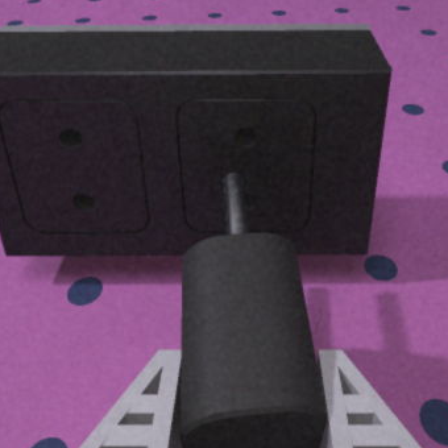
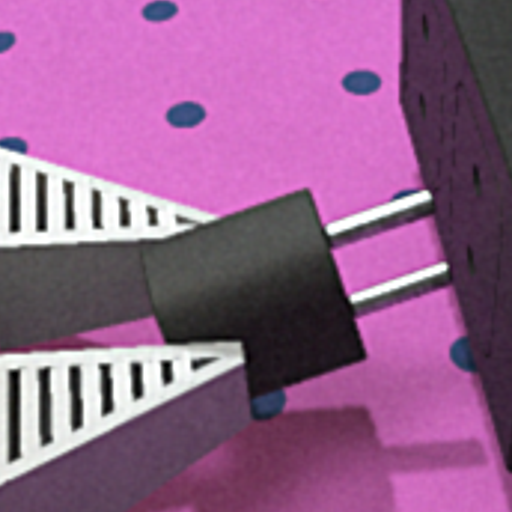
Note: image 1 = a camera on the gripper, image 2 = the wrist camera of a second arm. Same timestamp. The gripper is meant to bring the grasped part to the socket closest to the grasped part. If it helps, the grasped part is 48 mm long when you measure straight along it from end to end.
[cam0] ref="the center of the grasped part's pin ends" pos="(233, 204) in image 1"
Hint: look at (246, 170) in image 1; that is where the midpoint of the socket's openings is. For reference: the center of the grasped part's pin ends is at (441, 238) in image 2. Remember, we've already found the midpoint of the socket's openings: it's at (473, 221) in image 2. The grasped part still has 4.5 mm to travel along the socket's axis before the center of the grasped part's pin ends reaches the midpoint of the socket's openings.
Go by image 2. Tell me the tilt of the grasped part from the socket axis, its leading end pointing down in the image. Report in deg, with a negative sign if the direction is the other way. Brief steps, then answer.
Leading end at (441, 238)
30 mm back along its center line: (273, 296)
If it were straight, that would be at (265, 261)
The difference has a component of 36.0 px down in the image
At about 5.97 px/mm, that's 36.0 / 5.97 = 6.0 mm
Its back end leans asin(6.0 / 30) = 12° that way, so its leading end points up in the image
=> -12
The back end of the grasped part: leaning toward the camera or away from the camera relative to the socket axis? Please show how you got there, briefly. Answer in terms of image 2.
If it were straight, the grasped part would be seen about 80° from end-on
It's seen about 85° from end-on
Its back end leans 85 - 80 = 5° away from the camera, so its leading end points toward the camera
=> away
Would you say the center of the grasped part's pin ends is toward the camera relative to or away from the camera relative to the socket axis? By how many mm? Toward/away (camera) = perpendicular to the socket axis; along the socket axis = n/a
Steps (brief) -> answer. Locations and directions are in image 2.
Image 2: leading end at (441, 238), socket at (473, 221)
Image 1: leading end at (233, 204), socket at (246, 170)
Let g be the gap along the axis, d the offset away from image 2's camera, and s the offset downward in image 2
s ≈ 2.0 mm
In image 2 it looks 5.7 mm out along the axis: 0.98 g + 0.2 d = 5.7
In image 1 it looks -3.0 mm across the axis (right is positive): -0.66 d + 0.75 s = -3.0
Solving: g = 4.4 mm, d = 6.8 mm
=> 6.8 mm away
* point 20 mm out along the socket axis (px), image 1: (245, 232)
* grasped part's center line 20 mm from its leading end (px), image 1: (240, 284)
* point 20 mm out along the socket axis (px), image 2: (353, 237)
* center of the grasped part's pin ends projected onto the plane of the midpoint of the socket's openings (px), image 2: (467, 234)
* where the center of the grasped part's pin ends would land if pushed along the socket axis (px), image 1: (234, 191)
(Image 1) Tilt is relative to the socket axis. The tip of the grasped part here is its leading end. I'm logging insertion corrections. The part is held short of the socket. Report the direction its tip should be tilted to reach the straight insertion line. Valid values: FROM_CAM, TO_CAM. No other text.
FROM_CAM
